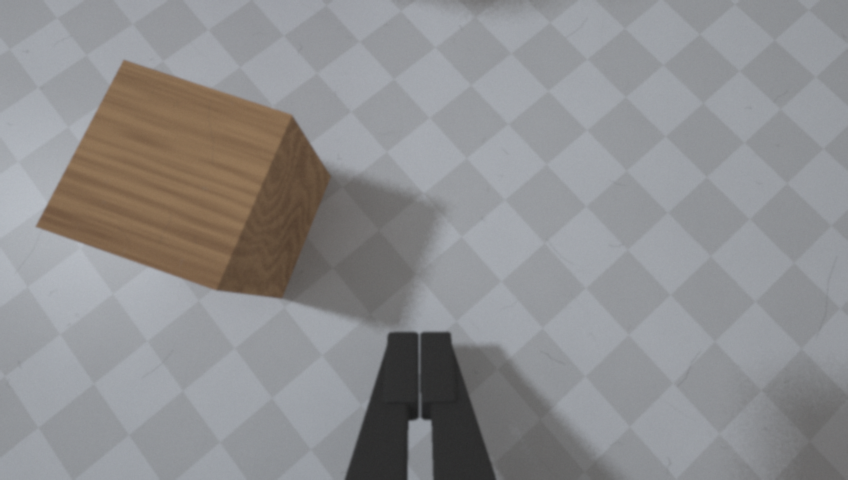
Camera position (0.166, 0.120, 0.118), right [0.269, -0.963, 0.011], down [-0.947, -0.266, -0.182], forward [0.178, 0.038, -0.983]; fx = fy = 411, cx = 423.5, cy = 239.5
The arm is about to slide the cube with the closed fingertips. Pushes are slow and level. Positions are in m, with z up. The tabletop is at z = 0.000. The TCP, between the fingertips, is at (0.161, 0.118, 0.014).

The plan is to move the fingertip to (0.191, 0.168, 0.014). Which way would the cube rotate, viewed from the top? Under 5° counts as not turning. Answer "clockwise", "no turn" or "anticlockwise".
anticlockwise
